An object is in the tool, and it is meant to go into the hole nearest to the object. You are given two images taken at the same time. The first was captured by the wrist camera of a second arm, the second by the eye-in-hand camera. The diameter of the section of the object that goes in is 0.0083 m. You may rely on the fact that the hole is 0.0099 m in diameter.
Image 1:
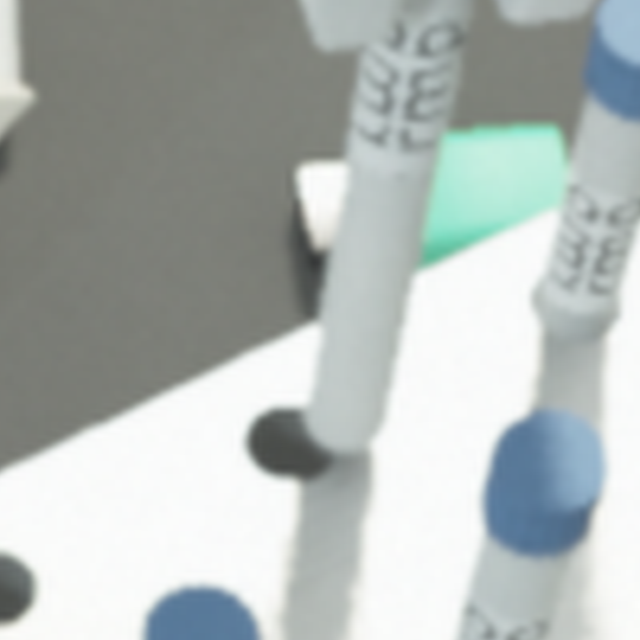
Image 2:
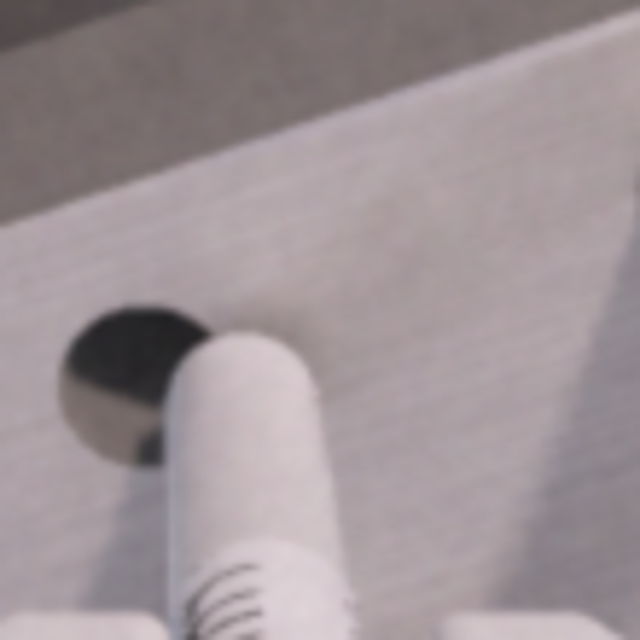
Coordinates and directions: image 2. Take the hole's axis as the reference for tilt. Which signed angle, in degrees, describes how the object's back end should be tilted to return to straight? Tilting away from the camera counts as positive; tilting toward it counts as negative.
+7°

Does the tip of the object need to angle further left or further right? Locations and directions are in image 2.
Further right
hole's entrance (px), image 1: (290, 442)
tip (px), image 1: (345, 423)
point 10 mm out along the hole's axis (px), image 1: (299, 384)
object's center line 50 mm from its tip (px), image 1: (416, 32)
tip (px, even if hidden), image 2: (241, 403)
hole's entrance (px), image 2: (145, 386)
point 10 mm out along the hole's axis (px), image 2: (136, 459)
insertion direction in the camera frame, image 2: [-0.03, -0.25, 0.97]
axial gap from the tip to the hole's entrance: 2 mm
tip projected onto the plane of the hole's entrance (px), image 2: (242, 388)
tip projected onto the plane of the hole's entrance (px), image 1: (343, 435)
